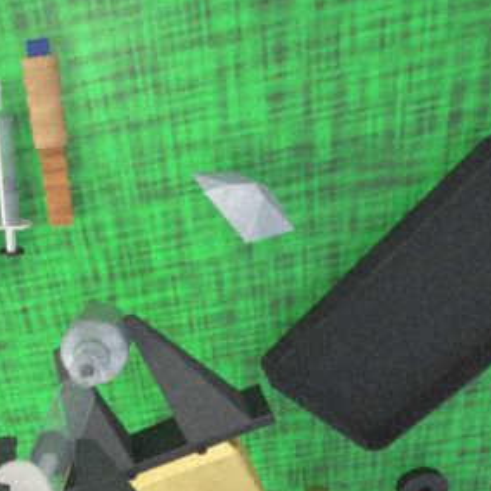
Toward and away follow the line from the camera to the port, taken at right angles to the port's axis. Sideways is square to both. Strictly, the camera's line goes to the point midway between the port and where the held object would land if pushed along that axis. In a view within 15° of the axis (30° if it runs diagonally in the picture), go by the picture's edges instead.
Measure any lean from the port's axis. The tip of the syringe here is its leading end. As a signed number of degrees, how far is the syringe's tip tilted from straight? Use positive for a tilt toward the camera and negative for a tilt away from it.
+9°
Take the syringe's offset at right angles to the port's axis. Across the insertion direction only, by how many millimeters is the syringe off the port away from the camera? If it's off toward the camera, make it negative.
-1.4 mm
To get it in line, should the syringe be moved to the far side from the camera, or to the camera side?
To the far side from the camera, 1.4 mm.
